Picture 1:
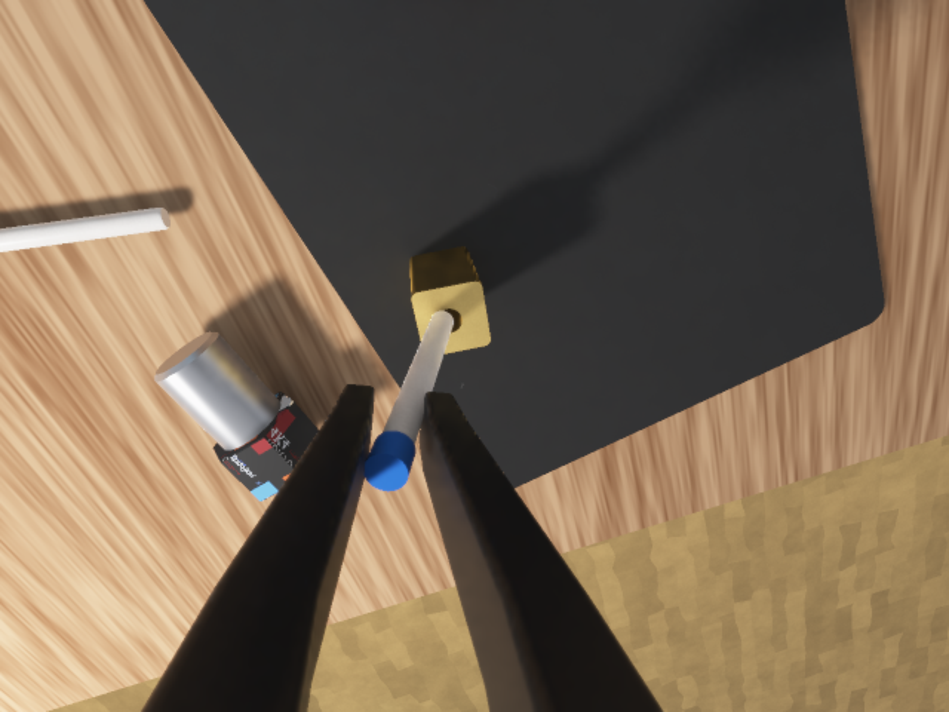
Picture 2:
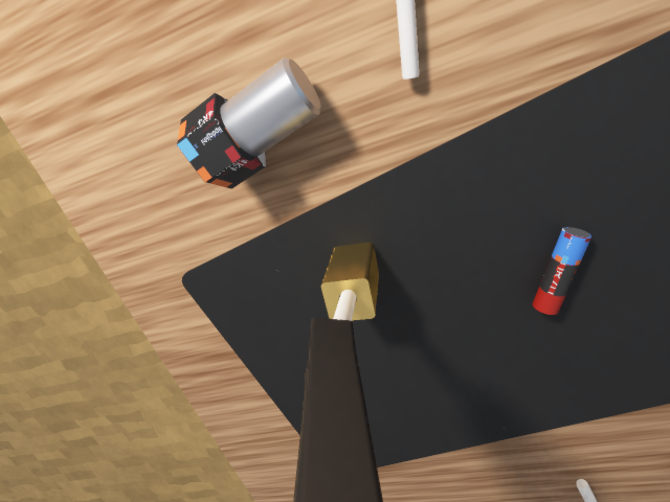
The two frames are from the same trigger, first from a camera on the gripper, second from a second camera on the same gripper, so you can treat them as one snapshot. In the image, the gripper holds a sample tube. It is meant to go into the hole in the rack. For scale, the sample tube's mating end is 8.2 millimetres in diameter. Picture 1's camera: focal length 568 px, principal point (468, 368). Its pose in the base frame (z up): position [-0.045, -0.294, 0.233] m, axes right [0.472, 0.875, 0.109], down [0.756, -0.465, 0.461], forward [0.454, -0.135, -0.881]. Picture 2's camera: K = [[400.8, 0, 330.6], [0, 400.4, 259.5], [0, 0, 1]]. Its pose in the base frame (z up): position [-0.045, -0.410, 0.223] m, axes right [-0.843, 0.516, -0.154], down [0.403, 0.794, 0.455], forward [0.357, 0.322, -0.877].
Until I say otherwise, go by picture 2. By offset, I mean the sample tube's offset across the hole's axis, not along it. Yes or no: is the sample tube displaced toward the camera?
Yes
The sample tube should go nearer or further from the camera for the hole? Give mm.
Further, 2.5 mm.
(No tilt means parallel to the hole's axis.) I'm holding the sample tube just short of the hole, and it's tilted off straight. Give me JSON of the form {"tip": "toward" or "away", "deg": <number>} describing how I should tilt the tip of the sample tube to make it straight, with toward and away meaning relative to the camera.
{"tip": "toward", "deg": 12}
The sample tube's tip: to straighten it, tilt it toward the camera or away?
Toward, by 12°.
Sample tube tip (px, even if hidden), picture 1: (442, 320)
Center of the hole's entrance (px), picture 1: (449, 321)
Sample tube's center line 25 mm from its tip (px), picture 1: (432, 348)
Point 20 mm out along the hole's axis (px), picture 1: (454, 344)
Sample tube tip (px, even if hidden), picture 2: (348, 296)
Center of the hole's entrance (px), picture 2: (347, 299)
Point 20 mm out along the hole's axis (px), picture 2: (342, 321)
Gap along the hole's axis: 0.9 mm
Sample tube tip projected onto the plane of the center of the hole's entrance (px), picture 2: (348, 295)
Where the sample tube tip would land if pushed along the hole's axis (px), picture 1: (442, 319)
